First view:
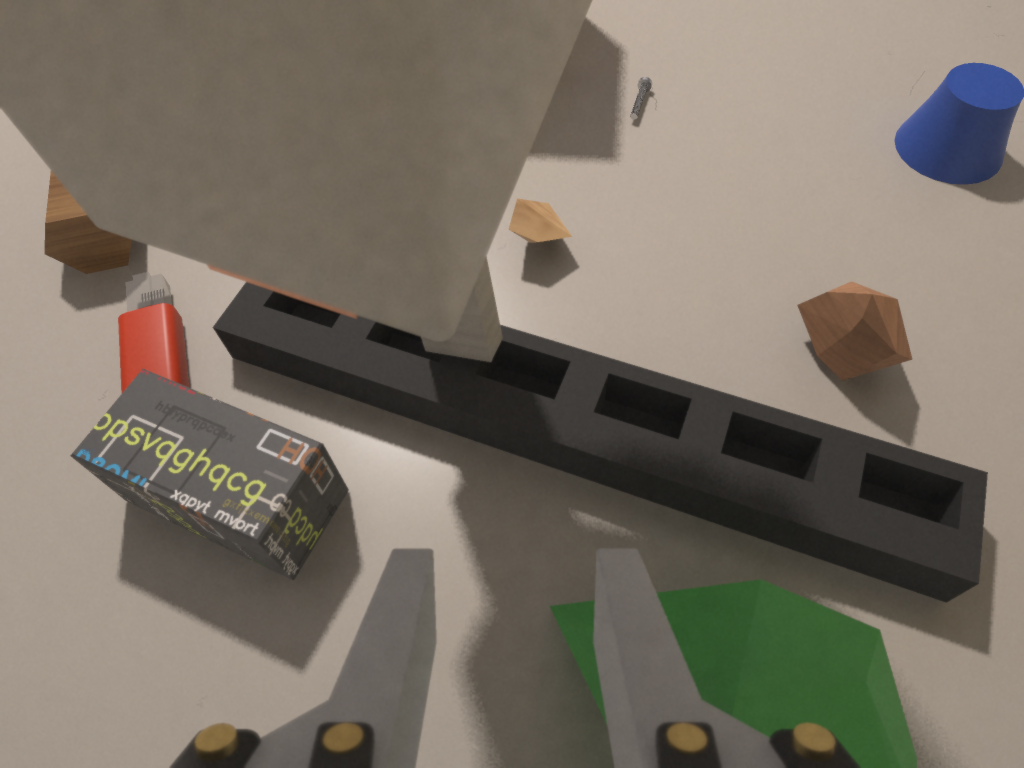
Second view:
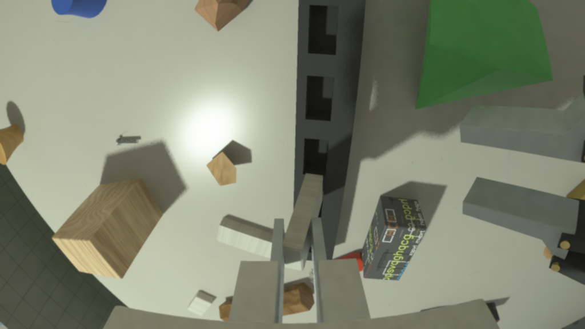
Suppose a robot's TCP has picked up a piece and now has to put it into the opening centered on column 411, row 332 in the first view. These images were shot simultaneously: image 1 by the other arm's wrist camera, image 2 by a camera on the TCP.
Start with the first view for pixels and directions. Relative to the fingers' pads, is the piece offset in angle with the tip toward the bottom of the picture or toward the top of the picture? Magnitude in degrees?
15° down

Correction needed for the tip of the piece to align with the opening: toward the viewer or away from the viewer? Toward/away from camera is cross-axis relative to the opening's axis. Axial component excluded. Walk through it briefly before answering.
The first view: tip at (464, 346), opening at (411, 332)
The second view: tip at (314, 185), opening at (311, 205)
Let g be the gap along the axis, d the offset away from the first view's camera, and s the offset to the right in the first view
s ≈ 14.1 mm
In the first view it looks -7.4 mm out along the axis: 0.6 g + 0.8 d - 0.04 s = -7.4
In the second view it looks 0.4 mm across the axis (right is positive): -0.81 d - 0.59 s = 0.4
Solving: g = 3.0 mm, d = -10.8 mm
Final answer: away

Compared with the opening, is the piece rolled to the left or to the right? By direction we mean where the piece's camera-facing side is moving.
right

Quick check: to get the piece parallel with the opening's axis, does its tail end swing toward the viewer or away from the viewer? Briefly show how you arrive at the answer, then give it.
Tip at (464, 346)
10 mm back along its center line: (458, 321)
If it were straight, that would be at (461, 325)
The difference has a component of 5.6 px away from the viewer
At about 2.92 px/mm, that's 5.6 / 2.92 = 1.9 mm
Its tail end leans asin(1.9 / 10) = 11° that way, so its tip points toward the viewer
Final answer: toward
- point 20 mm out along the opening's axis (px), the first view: (400, 289)
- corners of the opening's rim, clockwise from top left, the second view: (302, 189), (324, 191), (320, 219), (300, 217)
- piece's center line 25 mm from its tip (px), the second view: (305, 218)
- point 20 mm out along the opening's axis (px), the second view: (309, 227)
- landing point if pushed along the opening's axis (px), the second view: (315, 183)
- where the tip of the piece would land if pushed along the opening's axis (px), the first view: (465, 352)
